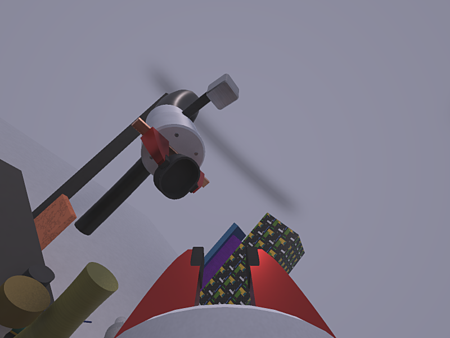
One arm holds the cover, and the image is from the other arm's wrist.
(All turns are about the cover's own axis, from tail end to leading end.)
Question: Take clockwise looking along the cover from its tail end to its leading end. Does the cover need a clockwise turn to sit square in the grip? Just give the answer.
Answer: yes
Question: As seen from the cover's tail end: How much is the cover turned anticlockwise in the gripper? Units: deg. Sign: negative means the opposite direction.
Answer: 5
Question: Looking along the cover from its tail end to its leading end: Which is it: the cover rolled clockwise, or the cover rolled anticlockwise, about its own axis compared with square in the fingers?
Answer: anticlockwise
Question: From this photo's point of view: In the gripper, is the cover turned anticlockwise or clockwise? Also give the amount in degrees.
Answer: clockwise, 5°
